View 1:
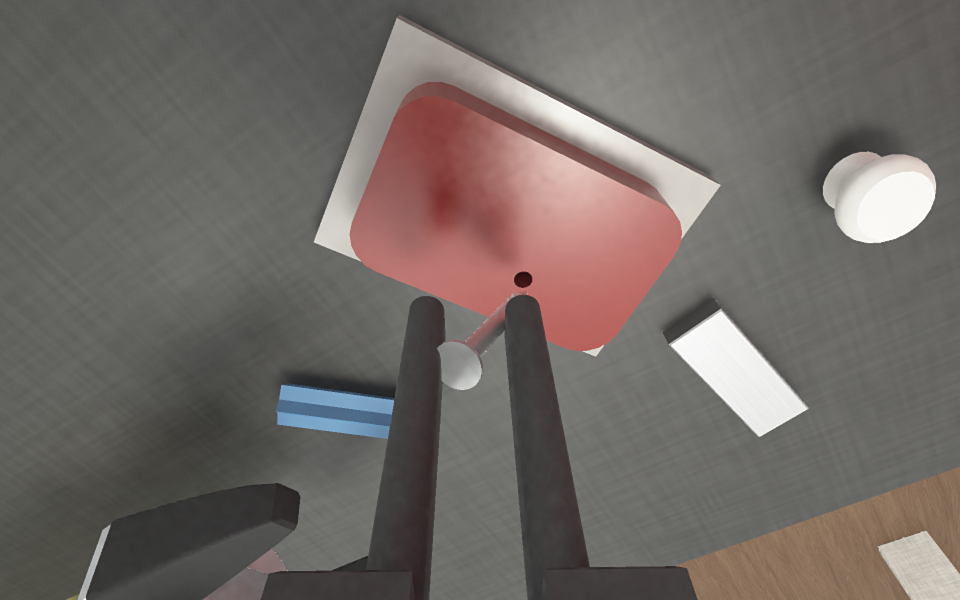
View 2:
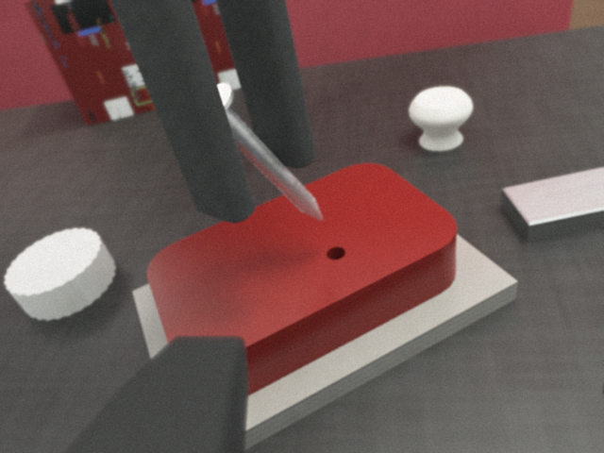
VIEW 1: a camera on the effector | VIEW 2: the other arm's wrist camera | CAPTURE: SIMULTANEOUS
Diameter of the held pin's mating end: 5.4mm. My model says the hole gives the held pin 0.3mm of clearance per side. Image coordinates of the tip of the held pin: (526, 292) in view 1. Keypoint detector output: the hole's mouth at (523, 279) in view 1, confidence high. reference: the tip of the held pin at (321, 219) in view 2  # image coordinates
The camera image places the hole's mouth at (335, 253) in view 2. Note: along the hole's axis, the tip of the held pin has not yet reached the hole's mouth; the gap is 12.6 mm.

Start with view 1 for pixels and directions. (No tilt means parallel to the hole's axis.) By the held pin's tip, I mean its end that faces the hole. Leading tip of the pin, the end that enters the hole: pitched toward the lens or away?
Away
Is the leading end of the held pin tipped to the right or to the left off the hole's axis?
right
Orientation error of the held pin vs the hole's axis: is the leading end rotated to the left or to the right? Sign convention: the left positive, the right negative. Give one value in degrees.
-20.8
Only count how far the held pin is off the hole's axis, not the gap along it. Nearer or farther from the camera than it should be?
nearer
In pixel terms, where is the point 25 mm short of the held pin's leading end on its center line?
(496, 323)
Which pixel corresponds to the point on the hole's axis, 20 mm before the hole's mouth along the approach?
(528, 313)
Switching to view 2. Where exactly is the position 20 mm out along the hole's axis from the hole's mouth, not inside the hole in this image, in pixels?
(325, 201)
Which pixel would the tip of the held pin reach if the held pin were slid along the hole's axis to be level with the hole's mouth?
(328, 250)
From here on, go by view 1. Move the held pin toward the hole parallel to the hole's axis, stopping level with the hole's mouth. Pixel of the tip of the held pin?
(523, 271)
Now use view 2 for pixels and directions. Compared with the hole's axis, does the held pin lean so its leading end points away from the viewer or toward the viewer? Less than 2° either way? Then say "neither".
away
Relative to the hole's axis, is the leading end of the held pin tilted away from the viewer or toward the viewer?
away
